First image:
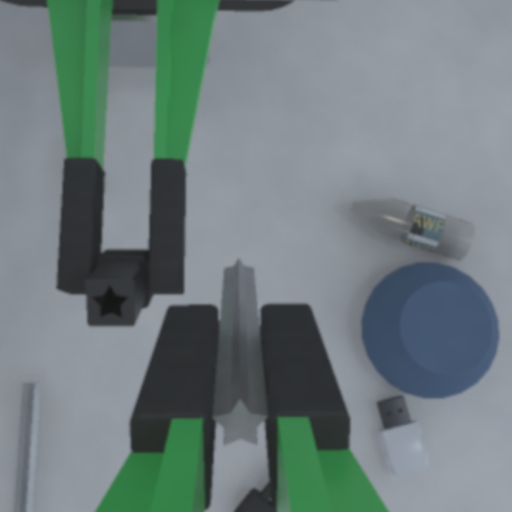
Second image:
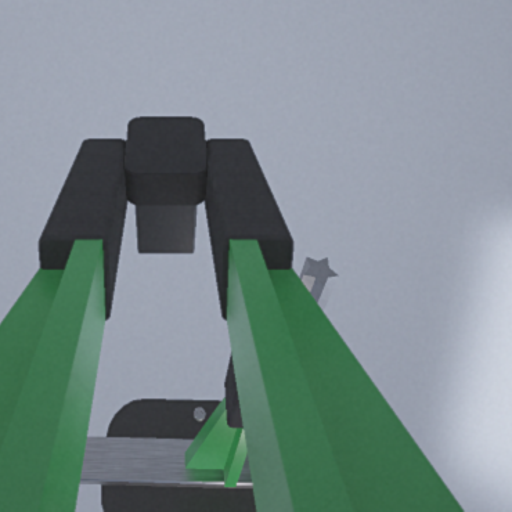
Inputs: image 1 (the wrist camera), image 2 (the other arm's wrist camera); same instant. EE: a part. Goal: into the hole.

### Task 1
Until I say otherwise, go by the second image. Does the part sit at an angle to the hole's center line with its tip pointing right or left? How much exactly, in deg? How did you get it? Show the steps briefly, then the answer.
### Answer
Tip at (320, 270)
10 mm back along its center line: (310, 294)
If it were straight, that would be at (311, 294)
The difference has a component of 0.9 px left
At about 4.64 px/mm, that's 0.9 / 4.64 = 0.2 mm
Its rear end leans asin(0.2 / 10) = 1° that way, so its tip points right
Answer: Right, 1°
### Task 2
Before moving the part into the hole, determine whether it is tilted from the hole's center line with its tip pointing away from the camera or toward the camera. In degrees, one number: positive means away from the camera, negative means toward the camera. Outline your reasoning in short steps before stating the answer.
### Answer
Tip at (320, 270)
10 mm back along its center line: (310, 294)
If it were straight, that would be at (311, 294)
The difference has a component of 0.8 px away from the camera
At about 4.0 px/mm, that's 0.8 / 4.0 = 0.2 mm
Its rear end leans asin(0.2 / 10) = 1° that way, so its tip points toward the camera
Answer: -1
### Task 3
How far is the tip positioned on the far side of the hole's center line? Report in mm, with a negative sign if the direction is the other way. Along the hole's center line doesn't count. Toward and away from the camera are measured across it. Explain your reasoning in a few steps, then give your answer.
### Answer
The second image: tip at (320, 270), hole at (166, 229)
The first image: tip at (239, 272), hole at (110, 303)
Let g be the gap along the axis, d the offset away from the second image's camera, and s the offset to the right in the second image
s ≈ 34.1 mm
In the second image it looks 8.4 mm out along the axis: 0.59 g - 0.78 d + 0.19 s = 8.4
In the first image it looks -22.4 mm out along the axis: 0.37 g + 0.65 d - 0.67 s = -22.4
Solving: g = 2.4 mm, d = -0.7 mm
Answer: -0.7
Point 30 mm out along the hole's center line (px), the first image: (81, 349)
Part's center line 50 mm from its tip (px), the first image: (239, 359)
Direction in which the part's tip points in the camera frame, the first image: [-0.02, -0.25, 0.97]
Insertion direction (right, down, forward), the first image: [-0.03, -0.23, 0.97]
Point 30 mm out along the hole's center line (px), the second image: (166, 299)
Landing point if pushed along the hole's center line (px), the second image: (322, 264)
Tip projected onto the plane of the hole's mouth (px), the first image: (238, 270)
